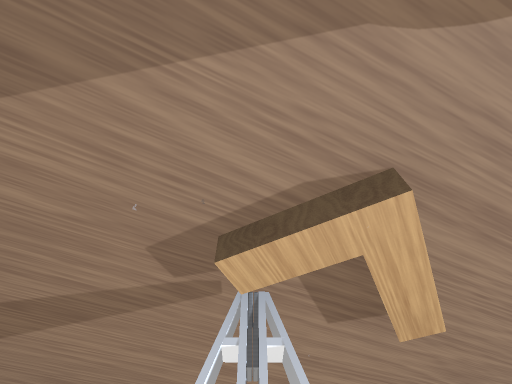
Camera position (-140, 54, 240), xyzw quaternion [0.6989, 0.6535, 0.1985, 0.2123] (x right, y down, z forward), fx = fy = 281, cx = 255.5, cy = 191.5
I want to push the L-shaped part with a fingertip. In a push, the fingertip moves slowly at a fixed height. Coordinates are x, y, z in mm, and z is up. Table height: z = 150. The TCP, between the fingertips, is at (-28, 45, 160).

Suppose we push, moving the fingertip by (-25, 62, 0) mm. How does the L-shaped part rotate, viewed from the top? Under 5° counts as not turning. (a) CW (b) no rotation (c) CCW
b

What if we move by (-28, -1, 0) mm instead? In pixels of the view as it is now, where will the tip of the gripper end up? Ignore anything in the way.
(245, 255)
